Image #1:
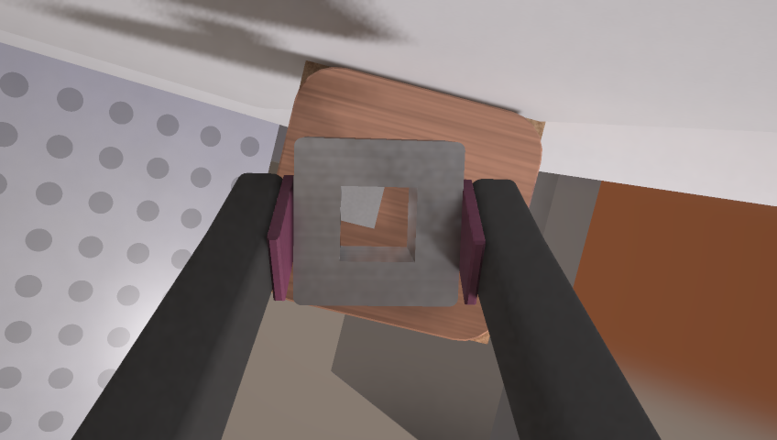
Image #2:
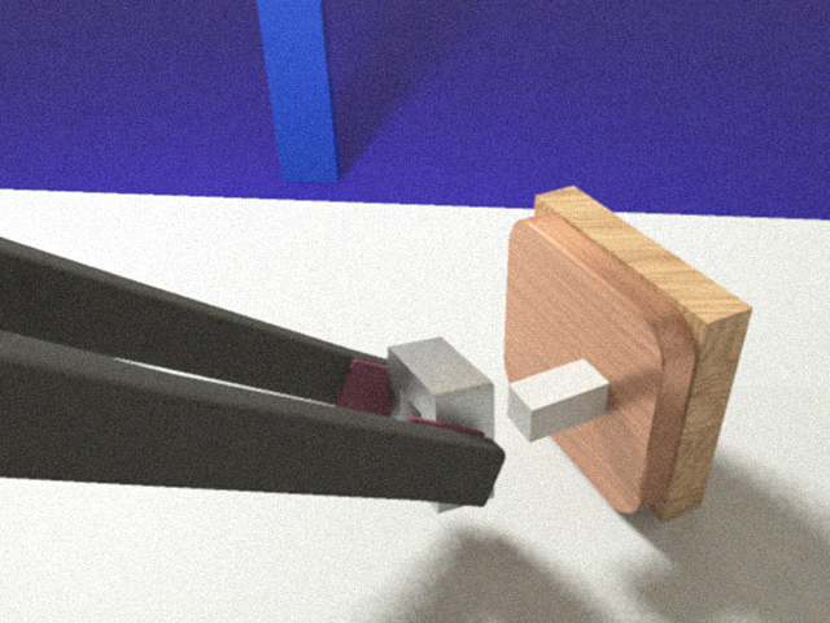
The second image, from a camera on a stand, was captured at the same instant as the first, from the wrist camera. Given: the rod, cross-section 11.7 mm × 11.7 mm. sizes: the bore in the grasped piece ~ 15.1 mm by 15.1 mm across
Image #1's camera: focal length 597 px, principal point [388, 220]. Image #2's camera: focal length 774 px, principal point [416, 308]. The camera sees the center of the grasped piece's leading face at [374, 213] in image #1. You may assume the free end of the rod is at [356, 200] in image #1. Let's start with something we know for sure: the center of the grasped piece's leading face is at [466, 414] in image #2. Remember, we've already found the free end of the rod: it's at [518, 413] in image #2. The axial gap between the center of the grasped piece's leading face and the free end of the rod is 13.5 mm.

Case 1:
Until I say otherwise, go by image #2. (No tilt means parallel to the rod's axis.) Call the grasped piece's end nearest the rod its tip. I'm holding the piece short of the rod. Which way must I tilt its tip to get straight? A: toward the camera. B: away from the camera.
A
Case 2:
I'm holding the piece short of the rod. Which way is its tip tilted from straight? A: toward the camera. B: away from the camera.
B
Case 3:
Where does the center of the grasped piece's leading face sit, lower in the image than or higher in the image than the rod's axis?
higher
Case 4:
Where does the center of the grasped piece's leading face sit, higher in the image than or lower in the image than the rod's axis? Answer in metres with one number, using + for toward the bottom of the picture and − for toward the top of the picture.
-0.0045
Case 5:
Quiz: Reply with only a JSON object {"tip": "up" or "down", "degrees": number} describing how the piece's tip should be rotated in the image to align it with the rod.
{"tip": "up", "degrees": 6}
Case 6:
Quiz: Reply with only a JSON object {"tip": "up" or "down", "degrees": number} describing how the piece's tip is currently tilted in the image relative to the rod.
{"tip": "down", "degrees": 6}
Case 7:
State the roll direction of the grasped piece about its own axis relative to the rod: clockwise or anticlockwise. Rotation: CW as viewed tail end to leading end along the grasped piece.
anticlockwise
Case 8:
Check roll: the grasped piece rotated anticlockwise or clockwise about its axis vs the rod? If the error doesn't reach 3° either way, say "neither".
anticlockwise
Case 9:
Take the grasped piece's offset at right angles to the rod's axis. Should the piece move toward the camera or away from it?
toward
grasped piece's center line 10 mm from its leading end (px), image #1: [376, 220]
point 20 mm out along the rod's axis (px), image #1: [355, 202]
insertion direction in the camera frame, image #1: [-0.04, -0.06, 1.00]
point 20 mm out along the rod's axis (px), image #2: [452, 437]
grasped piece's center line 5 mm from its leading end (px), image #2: [449, 418]
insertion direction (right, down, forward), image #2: [0.91, -0.26, 0.33]
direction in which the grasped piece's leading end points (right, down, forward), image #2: [0.93, -0.16, 0.34]
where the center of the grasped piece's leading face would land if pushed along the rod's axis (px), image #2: [510, 398]
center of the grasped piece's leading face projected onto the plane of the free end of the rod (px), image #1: [373, 210]
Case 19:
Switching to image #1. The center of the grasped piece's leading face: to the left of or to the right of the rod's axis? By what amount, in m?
right, 0.0041 m
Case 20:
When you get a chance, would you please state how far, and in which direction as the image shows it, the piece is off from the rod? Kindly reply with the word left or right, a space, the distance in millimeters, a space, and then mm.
right 4.1 mm
